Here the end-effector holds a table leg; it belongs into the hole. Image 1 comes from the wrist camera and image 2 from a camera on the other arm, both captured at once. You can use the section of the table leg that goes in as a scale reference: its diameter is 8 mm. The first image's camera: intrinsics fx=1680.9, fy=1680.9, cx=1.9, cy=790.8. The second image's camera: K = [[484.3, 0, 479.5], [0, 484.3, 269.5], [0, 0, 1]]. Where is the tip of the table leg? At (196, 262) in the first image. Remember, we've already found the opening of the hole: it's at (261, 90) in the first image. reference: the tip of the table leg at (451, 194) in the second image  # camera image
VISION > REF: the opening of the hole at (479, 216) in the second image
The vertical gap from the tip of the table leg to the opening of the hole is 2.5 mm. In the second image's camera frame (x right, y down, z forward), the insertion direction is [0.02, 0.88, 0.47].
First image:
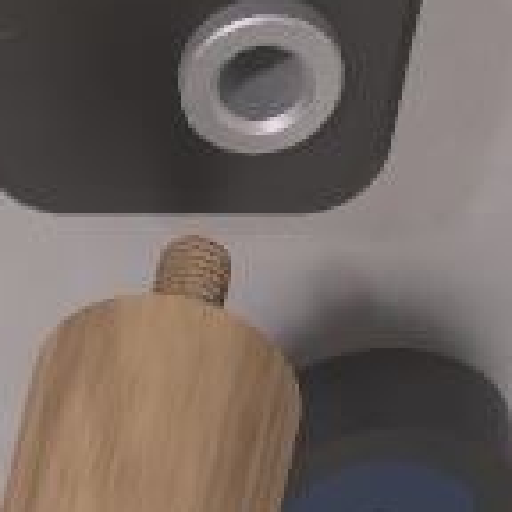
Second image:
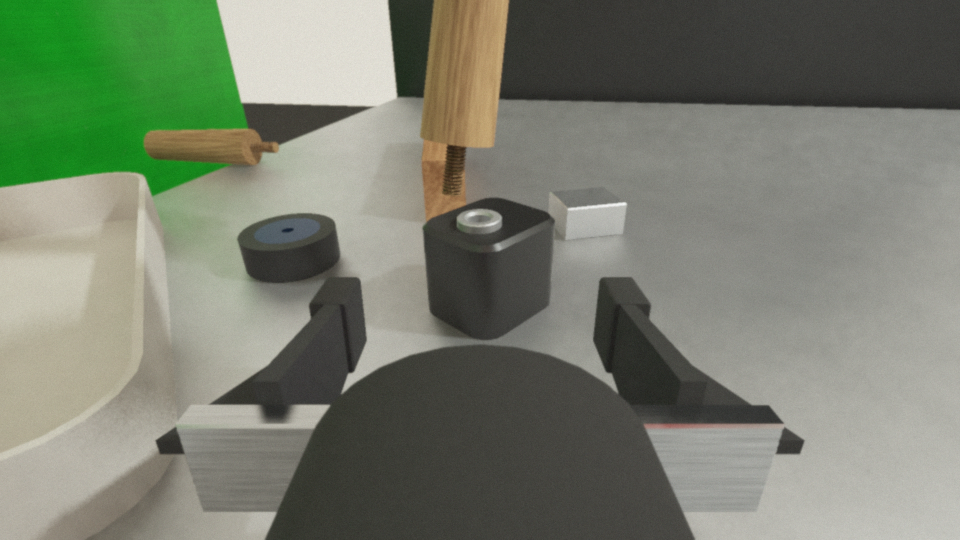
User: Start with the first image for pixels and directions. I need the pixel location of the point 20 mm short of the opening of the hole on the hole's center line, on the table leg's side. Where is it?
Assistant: (272, 235)
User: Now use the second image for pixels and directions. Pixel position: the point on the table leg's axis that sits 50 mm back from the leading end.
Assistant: (466, 51)
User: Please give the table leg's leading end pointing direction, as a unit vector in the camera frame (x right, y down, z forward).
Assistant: [-0.12, 0.92, 0.36]
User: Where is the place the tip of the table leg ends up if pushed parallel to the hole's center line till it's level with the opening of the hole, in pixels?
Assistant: (451, 200)
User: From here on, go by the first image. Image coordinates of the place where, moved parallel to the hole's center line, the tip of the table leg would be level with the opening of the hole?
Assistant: (195, 246)
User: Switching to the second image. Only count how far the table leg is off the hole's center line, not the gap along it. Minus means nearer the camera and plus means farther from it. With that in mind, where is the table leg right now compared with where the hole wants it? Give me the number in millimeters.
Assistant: +17.6 mm
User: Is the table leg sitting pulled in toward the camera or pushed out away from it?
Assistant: Pushed out away from the camera, 17.6 mm.
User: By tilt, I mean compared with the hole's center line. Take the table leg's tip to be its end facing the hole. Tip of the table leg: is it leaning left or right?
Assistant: Left.
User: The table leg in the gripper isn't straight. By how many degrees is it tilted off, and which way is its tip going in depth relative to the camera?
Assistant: 7°, tip toward the camera
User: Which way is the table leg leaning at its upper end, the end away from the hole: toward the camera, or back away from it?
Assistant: Back away from it
